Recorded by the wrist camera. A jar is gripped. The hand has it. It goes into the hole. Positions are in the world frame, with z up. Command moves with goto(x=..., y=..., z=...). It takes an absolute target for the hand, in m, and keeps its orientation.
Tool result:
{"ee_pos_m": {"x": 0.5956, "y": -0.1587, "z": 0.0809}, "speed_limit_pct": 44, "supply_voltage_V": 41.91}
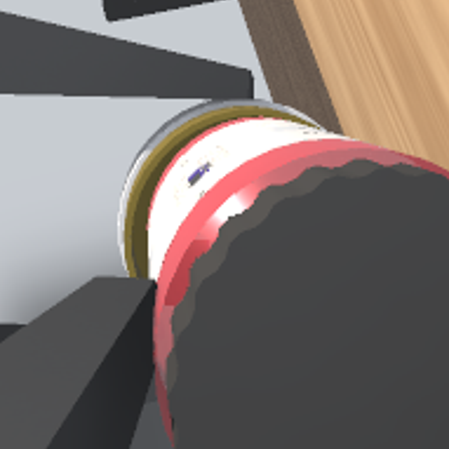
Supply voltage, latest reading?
41.91 V
